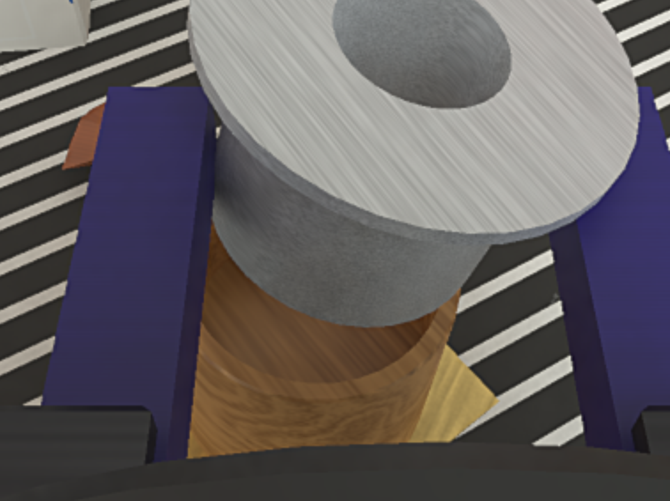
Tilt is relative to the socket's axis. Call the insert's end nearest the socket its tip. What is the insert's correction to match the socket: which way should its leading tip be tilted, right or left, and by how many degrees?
Right, 10.0 degrees
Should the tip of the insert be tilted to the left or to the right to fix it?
The tip should be tilted to the right.
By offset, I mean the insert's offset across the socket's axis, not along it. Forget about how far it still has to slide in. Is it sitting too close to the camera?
Yes
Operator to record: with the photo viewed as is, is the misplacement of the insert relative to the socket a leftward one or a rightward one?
Rightward
